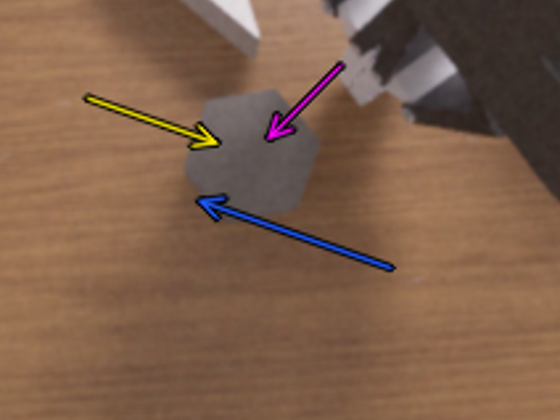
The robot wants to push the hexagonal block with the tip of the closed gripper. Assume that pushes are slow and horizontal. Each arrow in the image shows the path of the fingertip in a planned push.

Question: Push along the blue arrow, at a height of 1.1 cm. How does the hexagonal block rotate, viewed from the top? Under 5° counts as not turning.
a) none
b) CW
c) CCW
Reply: b
